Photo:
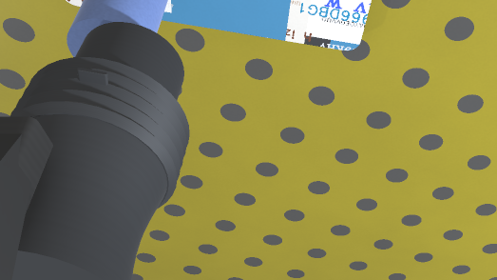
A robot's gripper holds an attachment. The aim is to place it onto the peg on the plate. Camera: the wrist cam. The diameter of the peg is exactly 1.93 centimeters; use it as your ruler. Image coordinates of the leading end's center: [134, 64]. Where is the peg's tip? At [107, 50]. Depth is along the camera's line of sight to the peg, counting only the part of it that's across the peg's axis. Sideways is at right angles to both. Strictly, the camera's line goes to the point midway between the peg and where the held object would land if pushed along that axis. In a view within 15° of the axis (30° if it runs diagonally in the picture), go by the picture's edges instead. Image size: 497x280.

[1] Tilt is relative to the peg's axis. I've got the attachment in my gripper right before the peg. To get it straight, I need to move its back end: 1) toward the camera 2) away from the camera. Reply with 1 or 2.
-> 2
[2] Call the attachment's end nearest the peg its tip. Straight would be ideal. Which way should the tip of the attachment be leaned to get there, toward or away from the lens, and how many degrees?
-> Toward the lens, 3°
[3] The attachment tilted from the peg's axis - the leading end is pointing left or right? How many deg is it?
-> Right, 2 degrees
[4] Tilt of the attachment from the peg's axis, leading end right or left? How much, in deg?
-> Right, 2 degrees
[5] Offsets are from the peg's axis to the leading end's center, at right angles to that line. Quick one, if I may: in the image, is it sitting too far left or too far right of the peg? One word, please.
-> right
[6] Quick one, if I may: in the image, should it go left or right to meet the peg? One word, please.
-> left
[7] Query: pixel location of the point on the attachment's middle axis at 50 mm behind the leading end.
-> [68, 220]
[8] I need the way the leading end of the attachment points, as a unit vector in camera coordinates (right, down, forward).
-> [0.00, -0.75, 0.67]
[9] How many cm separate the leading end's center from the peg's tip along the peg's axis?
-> 0.3 cm
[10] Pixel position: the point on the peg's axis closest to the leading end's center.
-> [104, 57]
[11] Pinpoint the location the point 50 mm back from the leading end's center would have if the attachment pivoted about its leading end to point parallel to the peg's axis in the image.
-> [75, 230]
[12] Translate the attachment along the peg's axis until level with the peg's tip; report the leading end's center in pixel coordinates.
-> [136, 56]
